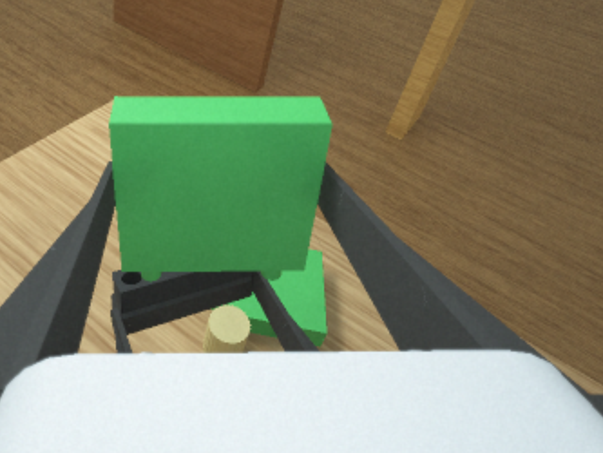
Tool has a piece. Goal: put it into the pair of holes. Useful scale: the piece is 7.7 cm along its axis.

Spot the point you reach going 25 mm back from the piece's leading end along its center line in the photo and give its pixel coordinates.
(213, 228)
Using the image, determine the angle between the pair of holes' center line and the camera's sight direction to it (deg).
51
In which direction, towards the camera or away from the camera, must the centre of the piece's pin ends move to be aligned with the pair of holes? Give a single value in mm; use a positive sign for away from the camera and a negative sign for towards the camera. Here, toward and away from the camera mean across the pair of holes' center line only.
21.8
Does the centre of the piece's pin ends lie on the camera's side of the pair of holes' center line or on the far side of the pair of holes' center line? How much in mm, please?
21.8 mm to the camera's side
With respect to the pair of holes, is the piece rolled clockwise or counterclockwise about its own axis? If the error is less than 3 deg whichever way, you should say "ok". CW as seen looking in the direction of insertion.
Clockwise
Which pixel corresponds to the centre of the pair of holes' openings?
(183, 263)
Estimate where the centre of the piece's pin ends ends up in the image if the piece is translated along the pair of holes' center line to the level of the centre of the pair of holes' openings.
(211, 298)
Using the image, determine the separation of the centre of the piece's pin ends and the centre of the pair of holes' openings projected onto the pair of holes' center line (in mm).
12.5
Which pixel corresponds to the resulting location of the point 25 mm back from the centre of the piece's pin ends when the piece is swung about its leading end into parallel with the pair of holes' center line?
(211, 221)
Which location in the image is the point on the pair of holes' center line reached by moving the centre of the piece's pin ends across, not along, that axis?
(182, 240)
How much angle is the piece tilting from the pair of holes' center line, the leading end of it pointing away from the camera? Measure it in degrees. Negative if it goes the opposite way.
9
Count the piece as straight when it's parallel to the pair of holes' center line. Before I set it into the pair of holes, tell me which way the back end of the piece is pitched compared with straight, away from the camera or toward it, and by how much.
Toward the camera by 9°
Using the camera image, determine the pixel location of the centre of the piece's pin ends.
(211, 273)
